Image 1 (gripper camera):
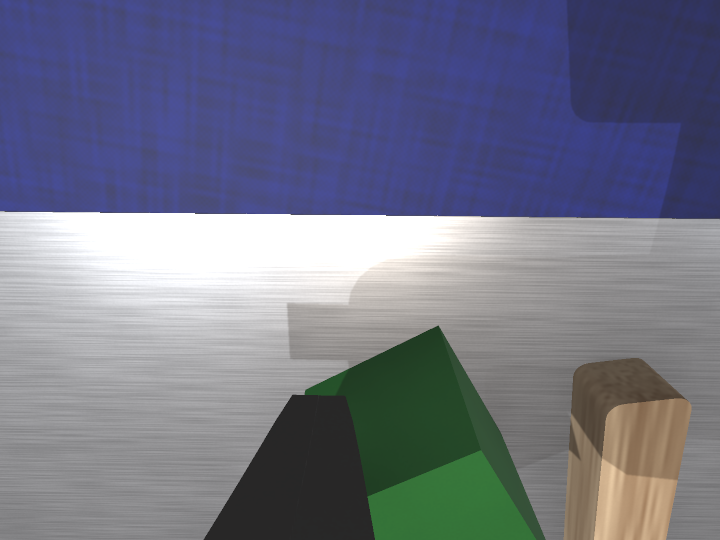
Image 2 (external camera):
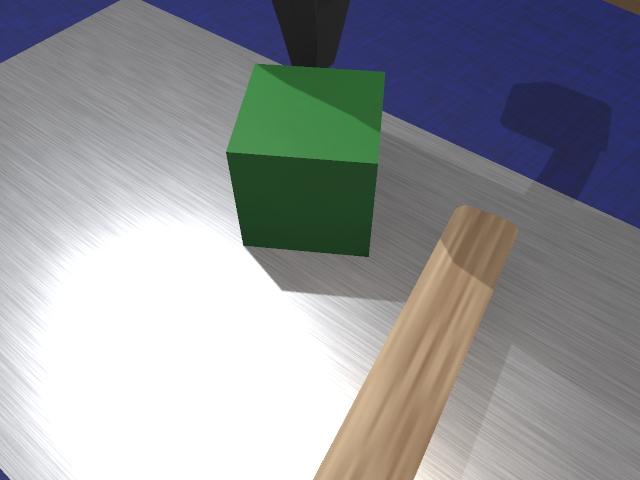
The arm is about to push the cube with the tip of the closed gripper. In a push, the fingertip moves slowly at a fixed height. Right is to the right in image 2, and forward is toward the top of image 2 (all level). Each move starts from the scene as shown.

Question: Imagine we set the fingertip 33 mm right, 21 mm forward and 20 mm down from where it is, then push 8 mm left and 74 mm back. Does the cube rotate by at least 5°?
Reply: Yes.

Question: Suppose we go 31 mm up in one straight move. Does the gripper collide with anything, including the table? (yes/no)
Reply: no

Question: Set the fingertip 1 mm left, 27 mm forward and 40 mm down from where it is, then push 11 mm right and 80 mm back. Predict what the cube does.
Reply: It slides, and turns clockwise by about 30° (seen from above).

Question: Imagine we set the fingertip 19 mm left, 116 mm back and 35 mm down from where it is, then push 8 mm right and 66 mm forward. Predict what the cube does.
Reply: It slides, and turns clockwise by about 35° (seen from above).
